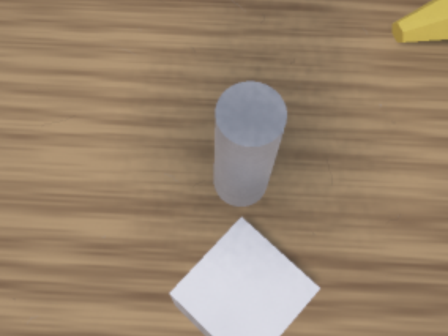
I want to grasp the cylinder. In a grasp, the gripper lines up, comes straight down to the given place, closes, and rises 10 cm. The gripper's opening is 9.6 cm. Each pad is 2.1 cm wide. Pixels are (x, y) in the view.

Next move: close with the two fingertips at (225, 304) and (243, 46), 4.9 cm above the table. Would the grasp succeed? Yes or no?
Yes
